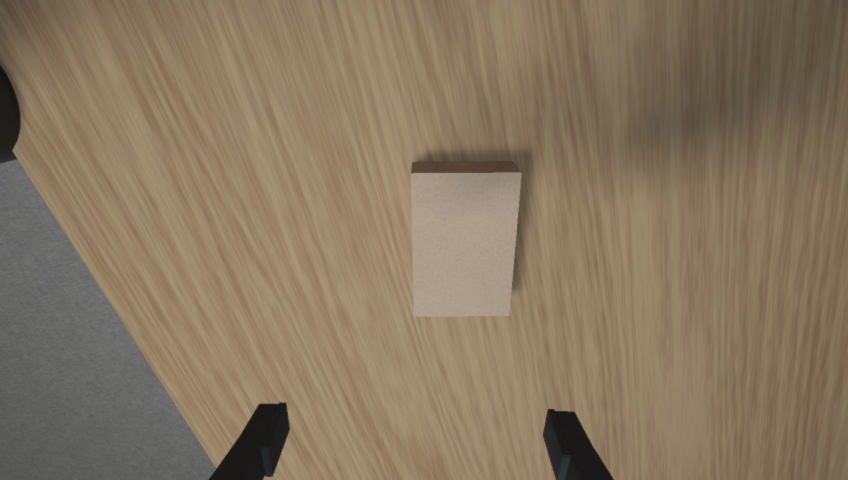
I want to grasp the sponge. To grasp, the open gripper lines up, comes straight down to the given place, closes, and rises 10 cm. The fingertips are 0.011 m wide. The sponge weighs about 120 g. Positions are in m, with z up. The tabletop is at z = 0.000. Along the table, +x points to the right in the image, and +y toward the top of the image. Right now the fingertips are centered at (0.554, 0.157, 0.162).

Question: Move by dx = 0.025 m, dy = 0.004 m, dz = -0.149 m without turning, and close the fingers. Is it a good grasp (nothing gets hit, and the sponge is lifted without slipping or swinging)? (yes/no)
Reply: yes

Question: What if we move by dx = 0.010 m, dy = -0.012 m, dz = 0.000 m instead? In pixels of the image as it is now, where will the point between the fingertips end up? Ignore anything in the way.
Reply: (449, 446)

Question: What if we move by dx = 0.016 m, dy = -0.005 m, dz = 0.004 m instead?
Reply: (471, 440)

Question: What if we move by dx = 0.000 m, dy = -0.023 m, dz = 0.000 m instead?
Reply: (417, 470)

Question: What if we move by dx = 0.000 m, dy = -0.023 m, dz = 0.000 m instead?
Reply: (417, 472)
